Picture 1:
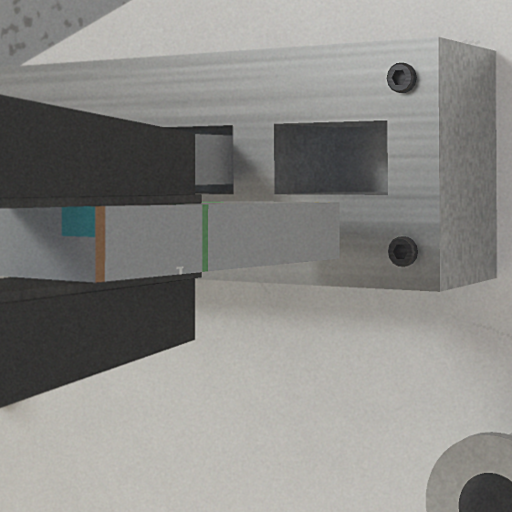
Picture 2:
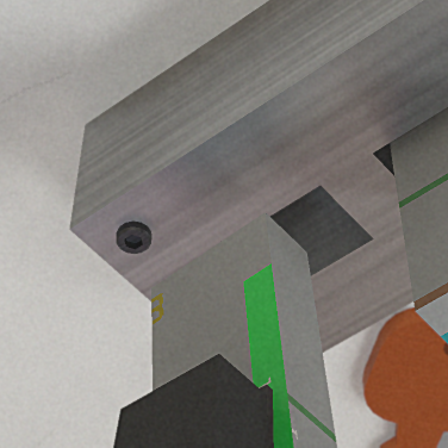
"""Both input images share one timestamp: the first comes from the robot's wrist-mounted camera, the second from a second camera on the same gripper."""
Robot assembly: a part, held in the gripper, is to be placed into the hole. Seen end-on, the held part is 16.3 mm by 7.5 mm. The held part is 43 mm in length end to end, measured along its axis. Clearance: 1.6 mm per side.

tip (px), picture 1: (290, 229)
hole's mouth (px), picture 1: (329, 158)
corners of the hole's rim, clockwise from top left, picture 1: (273, 123), (387, 120), (387, 195), (274, 194)
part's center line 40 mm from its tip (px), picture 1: (63, 240)
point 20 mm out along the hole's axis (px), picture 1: (249, 157)
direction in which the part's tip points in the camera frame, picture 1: [0.51, 0.00, 0.86]
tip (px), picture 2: (228, 270)
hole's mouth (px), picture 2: (282, 251)
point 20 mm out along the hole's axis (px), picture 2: (288, 375)
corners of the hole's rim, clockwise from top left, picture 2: (193, 263), (320, 185), (373, 239), (247, 313)
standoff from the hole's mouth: 0.0113 m
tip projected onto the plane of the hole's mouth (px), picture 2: (229, 204)
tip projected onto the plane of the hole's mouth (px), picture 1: (332, 225)
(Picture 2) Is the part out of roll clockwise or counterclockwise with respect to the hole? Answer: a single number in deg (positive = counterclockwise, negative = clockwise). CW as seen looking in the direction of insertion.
0
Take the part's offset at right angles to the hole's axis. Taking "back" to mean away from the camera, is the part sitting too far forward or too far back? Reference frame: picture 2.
too far forward
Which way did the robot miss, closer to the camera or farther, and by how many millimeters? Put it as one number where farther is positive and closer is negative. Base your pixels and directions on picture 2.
-7.4 mm
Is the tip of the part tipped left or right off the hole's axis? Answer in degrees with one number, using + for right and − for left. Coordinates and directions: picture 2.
-3
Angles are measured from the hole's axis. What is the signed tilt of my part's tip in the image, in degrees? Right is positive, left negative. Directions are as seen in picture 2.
-3°
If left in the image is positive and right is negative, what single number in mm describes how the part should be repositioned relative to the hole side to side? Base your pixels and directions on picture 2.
-6.3 mm
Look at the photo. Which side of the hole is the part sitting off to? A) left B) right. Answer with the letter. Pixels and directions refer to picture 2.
A
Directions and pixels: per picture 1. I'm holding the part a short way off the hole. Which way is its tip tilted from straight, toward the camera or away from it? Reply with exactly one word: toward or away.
toward
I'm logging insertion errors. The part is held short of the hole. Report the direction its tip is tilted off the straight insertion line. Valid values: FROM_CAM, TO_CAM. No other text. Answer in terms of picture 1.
TO_CAM
